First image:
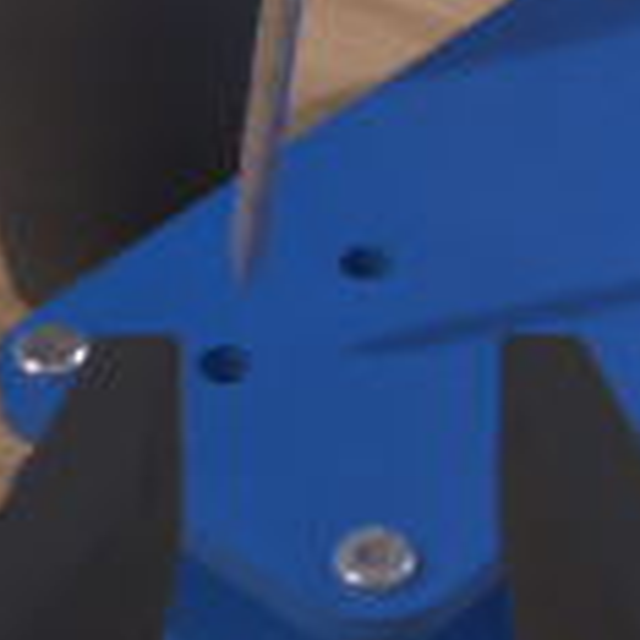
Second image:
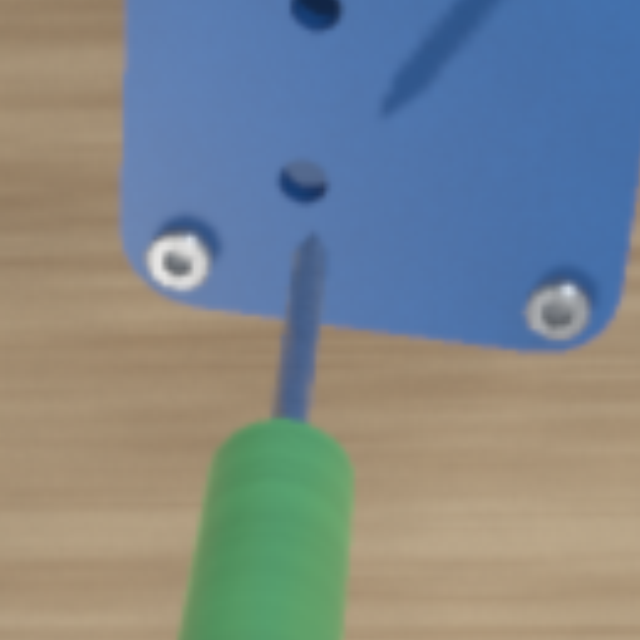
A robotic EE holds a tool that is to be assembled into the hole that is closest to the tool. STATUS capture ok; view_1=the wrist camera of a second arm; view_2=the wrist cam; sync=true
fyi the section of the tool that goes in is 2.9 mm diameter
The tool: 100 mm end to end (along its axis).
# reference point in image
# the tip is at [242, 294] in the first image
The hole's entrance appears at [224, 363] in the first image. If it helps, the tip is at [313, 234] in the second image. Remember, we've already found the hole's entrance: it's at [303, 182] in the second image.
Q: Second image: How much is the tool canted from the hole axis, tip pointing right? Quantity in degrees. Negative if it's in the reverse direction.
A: -4
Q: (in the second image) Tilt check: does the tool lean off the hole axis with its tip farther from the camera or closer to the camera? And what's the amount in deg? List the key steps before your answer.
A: If it were straight, the tool would be seen about 31° from end-on
It's seen about 26° from end-on
Its back end leans 31 - 26 = 5° closer to the camera, so its tip points farther from the camera
=> 5 degrees farther
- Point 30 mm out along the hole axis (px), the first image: [213, 48]
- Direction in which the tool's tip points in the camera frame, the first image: [-0.13, 0.74, 0.66]
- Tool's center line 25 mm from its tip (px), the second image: [294, 379]
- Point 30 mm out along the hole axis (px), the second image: [241, 370]
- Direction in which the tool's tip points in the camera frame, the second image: [-0.06, -0.44, 0.89]
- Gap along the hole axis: 8.5 mm
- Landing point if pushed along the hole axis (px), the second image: [328, 185]
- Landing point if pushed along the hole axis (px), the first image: [245, 376]
